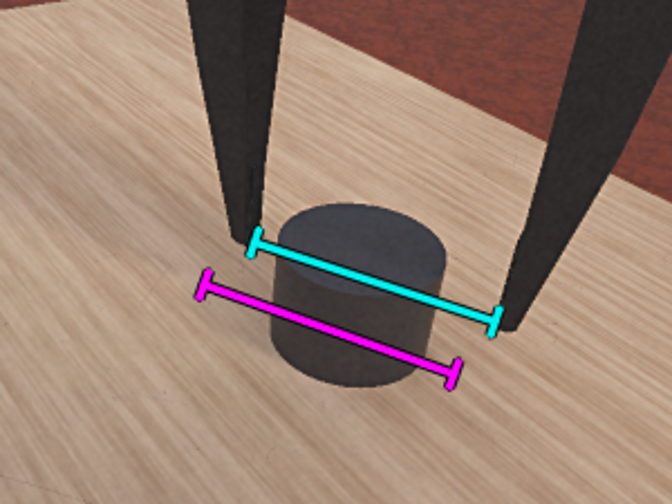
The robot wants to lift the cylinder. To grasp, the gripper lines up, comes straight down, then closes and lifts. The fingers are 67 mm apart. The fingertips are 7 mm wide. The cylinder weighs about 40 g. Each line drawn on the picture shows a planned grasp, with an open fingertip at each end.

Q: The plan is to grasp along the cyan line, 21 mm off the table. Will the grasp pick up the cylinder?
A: Yes
